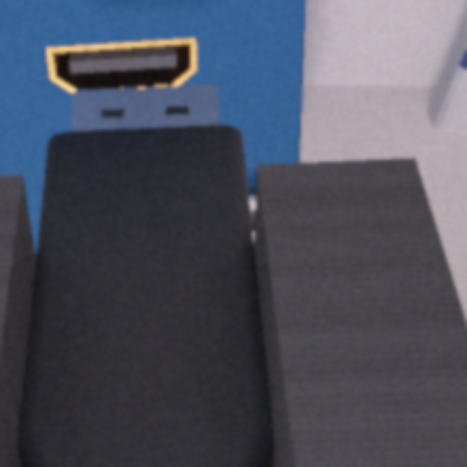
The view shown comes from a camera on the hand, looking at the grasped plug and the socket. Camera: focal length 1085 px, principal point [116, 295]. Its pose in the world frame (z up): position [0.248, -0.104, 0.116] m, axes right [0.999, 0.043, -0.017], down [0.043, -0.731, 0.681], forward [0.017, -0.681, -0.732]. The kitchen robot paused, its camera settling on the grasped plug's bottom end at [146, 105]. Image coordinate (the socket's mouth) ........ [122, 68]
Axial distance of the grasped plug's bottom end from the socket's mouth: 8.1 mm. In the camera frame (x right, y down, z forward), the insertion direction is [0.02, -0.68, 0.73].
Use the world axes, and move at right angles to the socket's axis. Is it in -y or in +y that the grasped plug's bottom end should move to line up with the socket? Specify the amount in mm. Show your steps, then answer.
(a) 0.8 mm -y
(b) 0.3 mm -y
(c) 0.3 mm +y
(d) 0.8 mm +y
Move right ≈ -2.4 mm, along [1.00, 0.05, 0.00]
Move away from the camera ≈ 0.7 mm, along [0.05, -1.00, 0.00]
y: -2.4 × 0.05 + 0.7 × -1.0 = -0.8 mm
So: a
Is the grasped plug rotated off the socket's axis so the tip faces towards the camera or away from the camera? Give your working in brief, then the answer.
If it were straight, the grasped plug would be seen about 33° from end-on
It's seen about 35° from end-on
Its tail end leans 35 - 33 = 2° away from the camera, so its tip points towards the camera
So: towards
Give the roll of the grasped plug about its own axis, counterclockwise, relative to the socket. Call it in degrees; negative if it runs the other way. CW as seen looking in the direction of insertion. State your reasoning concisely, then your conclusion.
Across its tip, its midline runs from [75, 108] to [217, 101]
Matched to the socket, that would run from [75, 109] to [216, 100]
So it's rolled about 1° clockwise
So: -1
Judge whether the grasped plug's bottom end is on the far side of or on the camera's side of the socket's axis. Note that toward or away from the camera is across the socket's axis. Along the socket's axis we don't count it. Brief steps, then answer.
Tip at [146, 105], socket at [122, 68]
Gap along the axis ≈ 8.1 mm
Pushed straight in, it lands at [145, 62]
Its miss has a component of 6.0 px towards the camera
Scale that way ≈ 8.37 px/mm
Offset = 6.0 / 8.37 = 0.7 mm
So: camera's side
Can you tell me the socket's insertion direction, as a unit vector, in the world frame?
[0.00, 0.00, -1.00]
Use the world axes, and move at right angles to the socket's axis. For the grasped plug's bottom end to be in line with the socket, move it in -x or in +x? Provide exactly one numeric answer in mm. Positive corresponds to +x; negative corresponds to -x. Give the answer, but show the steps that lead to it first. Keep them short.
Move right ≈ -2.4 mm, along [1.00, 0.05, 0.00]
Move away from the camera ≈ 0.7 mm, along [0.05, -1.00, 0.00]
x: -2.4 × 1.0 + 0.7 × 0.05 = -2.4 mm
So: -2.4
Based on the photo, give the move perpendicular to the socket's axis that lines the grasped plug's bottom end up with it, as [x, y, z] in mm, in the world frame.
[-2.4, -0.8, 0.0]
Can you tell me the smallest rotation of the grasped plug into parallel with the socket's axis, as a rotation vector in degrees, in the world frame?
[-2, 0, 0]
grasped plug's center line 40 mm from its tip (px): [146, 427]
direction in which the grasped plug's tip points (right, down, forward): [0.02, -0.71, 0.70]
